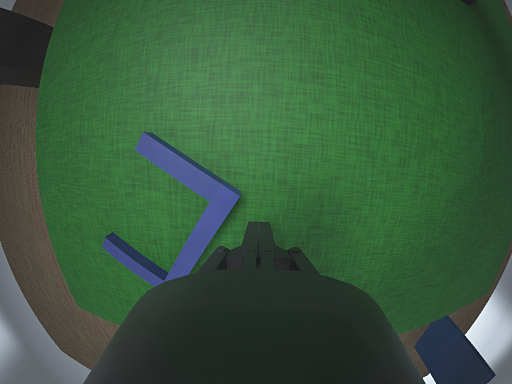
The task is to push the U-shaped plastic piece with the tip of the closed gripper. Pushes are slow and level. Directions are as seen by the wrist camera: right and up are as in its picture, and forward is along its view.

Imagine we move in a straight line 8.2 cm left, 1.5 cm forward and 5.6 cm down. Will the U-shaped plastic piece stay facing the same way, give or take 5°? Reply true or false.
false

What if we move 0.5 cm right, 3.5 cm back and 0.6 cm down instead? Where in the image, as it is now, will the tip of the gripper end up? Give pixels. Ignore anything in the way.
[268, 250]

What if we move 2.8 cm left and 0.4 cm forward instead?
[223, 229]

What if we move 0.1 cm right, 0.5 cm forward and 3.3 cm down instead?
[260, 267]

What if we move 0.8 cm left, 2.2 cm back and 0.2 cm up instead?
[246, 233]
